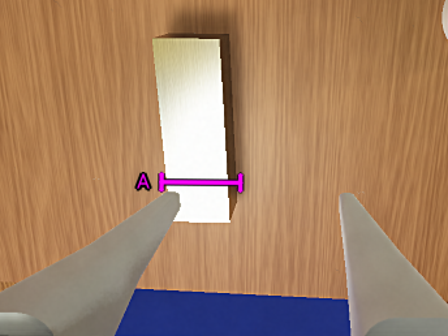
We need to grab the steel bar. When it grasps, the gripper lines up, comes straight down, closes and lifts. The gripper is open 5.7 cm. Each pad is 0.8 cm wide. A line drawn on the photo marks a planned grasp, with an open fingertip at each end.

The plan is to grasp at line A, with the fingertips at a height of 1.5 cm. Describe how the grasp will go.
It swings in the fingers, since they grip too far from its center of mass.
